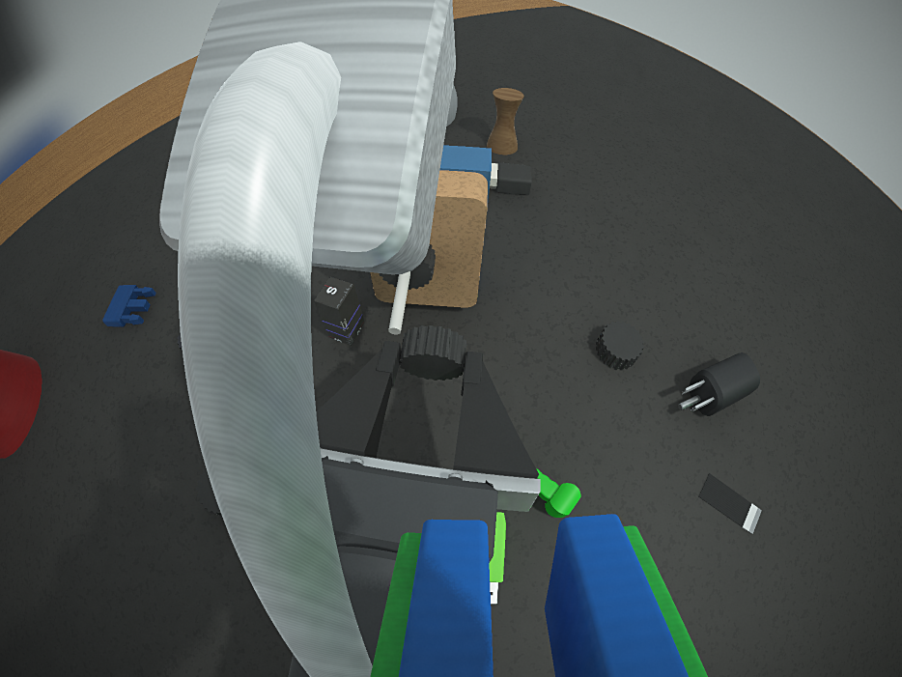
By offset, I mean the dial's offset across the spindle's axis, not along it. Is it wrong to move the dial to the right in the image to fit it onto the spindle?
Yes
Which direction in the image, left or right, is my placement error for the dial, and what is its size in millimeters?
Right, 19.8 mm
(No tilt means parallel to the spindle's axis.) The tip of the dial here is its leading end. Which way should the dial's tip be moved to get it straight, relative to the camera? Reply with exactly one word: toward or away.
away
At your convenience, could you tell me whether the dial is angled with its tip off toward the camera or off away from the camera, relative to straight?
Toward
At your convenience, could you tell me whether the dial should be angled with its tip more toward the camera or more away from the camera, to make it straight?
Away
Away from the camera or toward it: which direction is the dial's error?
Toward the camera.
